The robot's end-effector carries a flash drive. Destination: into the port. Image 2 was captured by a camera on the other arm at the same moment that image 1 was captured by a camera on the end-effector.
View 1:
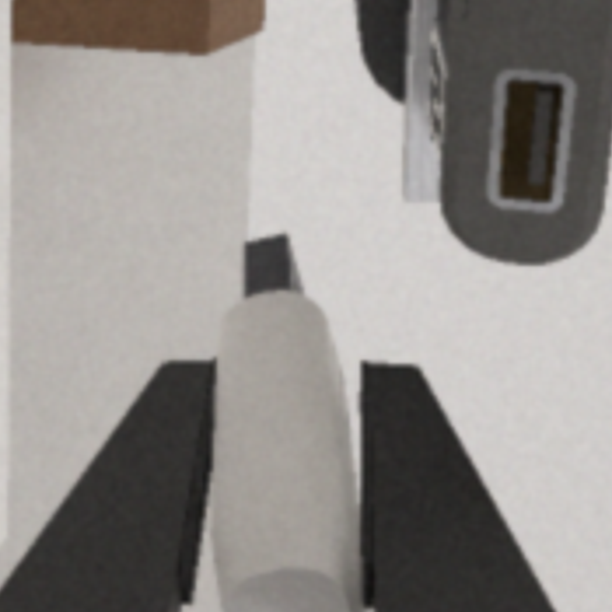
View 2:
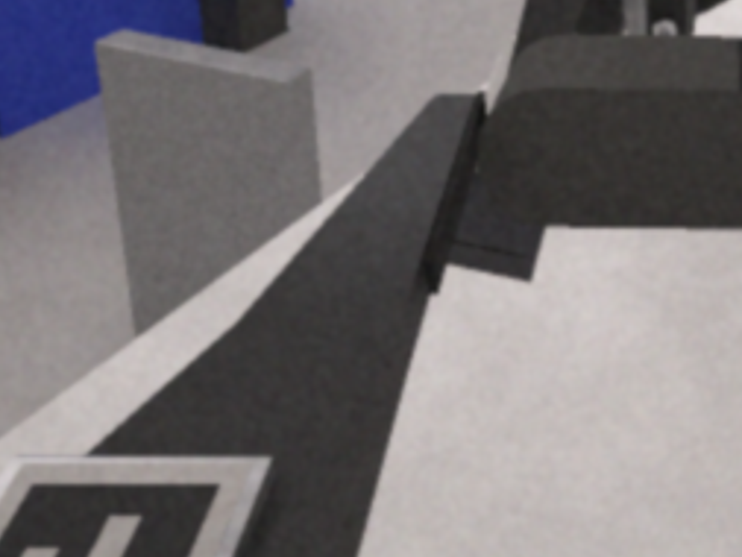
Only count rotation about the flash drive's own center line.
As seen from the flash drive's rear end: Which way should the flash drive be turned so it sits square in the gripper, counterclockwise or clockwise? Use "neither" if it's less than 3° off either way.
clockwise

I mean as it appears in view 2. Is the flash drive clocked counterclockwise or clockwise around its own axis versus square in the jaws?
clockwise

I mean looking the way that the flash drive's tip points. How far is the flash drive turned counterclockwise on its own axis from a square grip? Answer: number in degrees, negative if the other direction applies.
13
